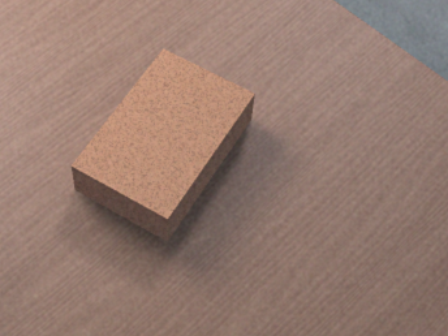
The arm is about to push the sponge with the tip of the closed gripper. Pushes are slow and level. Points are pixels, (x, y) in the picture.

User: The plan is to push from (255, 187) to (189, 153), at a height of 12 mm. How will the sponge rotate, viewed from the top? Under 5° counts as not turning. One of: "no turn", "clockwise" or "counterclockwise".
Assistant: no turn
